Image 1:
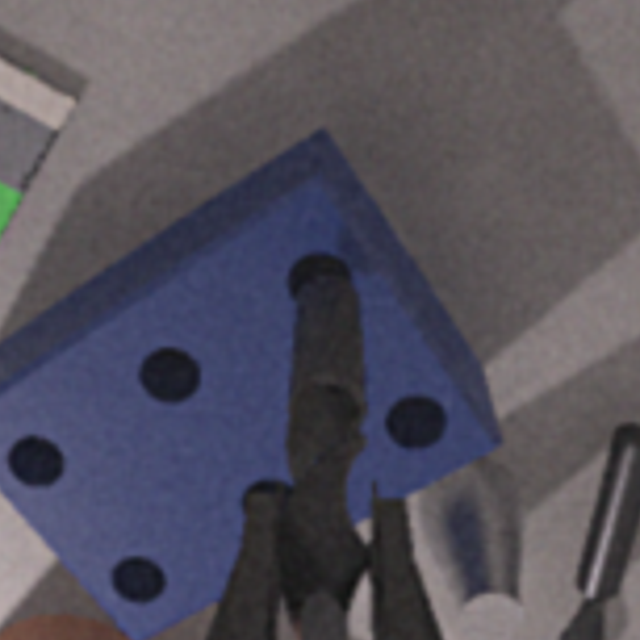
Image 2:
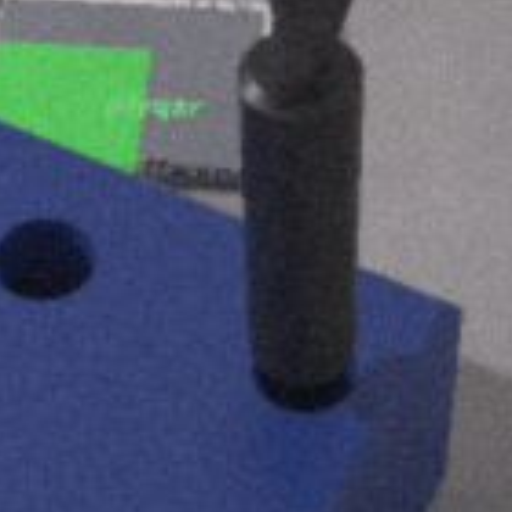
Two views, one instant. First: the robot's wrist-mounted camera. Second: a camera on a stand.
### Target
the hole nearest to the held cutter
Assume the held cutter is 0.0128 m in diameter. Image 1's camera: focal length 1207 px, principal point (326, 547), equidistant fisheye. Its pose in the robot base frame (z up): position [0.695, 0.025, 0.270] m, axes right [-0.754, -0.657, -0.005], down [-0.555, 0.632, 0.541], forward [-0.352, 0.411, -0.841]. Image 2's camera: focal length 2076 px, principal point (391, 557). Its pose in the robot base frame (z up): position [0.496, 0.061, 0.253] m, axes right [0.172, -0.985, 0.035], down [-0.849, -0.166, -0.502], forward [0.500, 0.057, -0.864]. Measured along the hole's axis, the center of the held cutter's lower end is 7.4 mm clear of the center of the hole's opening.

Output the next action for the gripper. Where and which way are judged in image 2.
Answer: Move the held cutter 2.2 mm further from the camera. Then slide it straight in.
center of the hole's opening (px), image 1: (319, 283)
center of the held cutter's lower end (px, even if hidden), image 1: (328, 303)
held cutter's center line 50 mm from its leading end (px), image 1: (327, 418)
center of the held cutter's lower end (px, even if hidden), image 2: (302, 348)
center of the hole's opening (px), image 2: (305, 368)
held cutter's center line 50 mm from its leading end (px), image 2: (300, 52)
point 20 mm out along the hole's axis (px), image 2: (305, 268)
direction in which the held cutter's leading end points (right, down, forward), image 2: [-0.03, 0.50, 0.86]
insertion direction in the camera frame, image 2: [-0.03, 0.50, 0.86]
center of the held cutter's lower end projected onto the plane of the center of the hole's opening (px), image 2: (302, 383)
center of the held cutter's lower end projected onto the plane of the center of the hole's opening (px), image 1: (328, 290)
